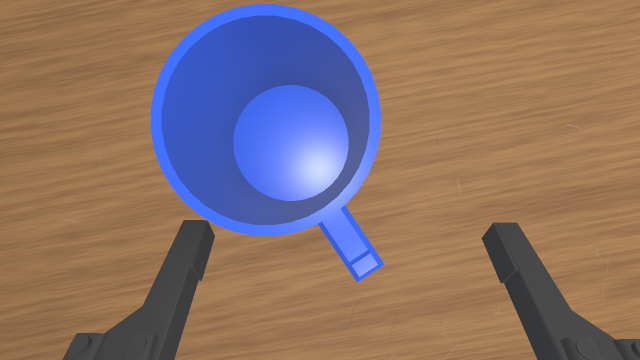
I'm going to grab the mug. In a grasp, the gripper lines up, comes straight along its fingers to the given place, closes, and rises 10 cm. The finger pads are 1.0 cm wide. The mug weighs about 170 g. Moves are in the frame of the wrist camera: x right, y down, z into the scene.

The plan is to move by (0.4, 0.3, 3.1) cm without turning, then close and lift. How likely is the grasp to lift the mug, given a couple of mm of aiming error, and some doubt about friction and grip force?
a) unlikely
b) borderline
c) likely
c

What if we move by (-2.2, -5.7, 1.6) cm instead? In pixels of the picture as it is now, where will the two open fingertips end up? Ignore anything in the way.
(175, 91) and (413, 92)

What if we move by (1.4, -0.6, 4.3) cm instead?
(268, 202) and (466, 204)

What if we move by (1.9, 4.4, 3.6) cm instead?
(277, 304) and (483, 306)

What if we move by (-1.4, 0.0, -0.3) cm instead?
(171, 229) and (453, 231)

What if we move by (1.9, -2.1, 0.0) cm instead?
(262, 171) and (538, 173)

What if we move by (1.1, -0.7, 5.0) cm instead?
(265, 200) and (453, 201)

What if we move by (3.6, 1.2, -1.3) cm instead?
(306, 271) and (618, 274)
